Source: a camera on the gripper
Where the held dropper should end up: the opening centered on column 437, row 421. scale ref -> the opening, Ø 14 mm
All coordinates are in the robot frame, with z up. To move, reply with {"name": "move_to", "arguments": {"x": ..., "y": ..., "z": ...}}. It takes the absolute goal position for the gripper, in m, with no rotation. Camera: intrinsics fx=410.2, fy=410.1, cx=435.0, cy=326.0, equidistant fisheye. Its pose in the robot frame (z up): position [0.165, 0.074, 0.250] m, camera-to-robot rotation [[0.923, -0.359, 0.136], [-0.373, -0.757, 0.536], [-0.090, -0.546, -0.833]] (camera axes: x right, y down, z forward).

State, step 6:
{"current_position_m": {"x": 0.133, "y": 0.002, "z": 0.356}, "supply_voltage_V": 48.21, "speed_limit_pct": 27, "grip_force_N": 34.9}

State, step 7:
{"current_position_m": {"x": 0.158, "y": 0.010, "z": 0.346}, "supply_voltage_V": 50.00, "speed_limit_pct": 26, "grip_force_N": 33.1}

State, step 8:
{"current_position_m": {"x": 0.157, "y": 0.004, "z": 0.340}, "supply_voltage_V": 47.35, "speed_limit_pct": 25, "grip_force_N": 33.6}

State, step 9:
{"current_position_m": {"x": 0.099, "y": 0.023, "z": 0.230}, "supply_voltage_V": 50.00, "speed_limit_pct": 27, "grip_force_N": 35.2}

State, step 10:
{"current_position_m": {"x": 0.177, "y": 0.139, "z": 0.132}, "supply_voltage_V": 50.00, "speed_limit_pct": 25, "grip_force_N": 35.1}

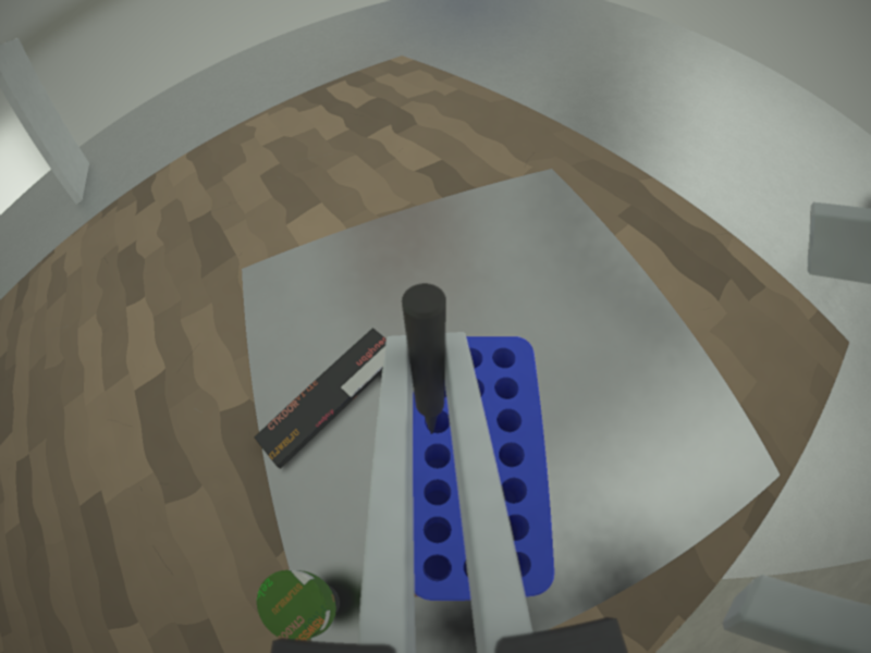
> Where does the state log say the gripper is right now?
{"x": 0.177, "y": 0.139, "z": 0.132}

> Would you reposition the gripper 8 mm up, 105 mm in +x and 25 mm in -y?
{"name": "move_to", "arguments": {"x": 0.282, "y": 0.114, "z": 0.140}}

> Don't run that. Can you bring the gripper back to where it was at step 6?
{"name": "move_to", "arguments": {"x": 0.133, "y": 0.002, "z": 0.356}}

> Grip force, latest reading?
35.1 N
